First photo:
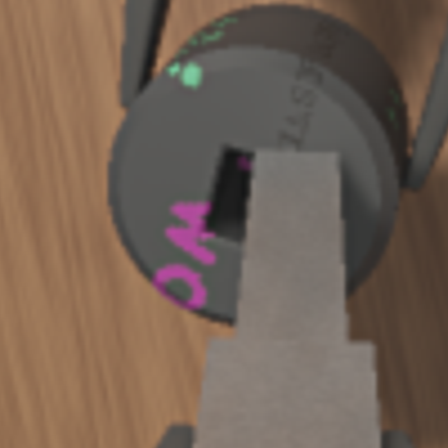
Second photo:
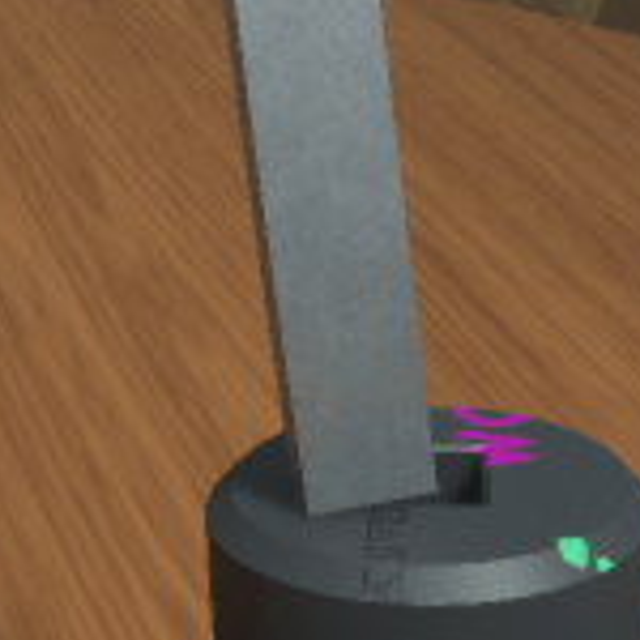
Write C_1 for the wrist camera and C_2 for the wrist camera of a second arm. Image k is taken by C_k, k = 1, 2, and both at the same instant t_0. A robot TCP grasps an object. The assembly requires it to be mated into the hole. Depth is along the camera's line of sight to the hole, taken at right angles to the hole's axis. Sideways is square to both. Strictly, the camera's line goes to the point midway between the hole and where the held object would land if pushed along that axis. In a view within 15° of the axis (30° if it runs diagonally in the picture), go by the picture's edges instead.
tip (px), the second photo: [361, 480]
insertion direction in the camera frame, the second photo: [0.00, 0.94, 0.35]
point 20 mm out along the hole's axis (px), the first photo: [233, 260]
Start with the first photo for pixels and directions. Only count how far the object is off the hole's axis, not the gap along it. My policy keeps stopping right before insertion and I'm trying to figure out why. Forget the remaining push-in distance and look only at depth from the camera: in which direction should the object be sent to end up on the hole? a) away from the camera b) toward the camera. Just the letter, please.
a
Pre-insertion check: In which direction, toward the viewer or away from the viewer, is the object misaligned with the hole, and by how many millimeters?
Toward the viewer, 3.7 mm
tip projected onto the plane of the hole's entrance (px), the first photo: [296, 188]
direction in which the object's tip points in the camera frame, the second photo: [0.11, 0.93, 0.35]
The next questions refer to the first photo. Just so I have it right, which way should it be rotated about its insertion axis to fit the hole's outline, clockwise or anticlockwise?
Clockwise
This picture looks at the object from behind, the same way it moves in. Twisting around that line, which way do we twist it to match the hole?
Clockwise.
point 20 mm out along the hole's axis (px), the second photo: [411, 225]
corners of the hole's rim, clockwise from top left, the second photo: [345, 446], [481, 447], [484, 502], [337, 501]
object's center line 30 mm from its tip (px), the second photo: [310, 91]
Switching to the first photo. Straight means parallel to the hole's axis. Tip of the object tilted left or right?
Left
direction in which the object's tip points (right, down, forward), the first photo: [0.02, -0.30, 0.95]
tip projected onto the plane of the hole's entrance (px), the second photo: [361, 489]
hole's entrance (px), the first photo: [258, 205]
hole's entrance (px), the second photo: [412, 473]
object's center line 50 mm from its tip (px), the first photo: [290, 368]
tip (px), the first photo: [295, 190]
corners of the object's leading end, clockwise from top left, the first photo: [255, 149], [338, 152], [335, 230], [253, 228]
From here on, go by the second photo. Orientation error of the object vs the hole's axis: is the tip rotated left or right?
right
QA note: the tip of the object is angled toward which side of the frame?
Right
